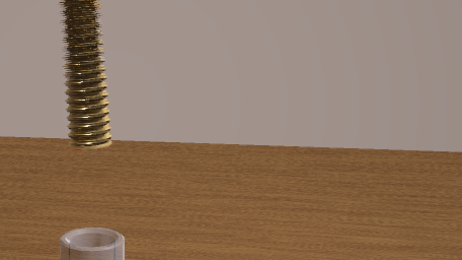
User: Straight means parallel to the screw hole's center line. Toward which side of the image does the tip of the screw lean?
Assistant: Right
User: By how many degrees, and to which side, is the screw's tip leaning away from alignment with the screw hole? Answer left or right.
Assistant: 4 degrees, right
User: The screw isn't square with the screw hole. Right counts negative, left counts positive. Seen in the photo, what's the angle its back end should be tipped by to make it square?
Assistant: -4°
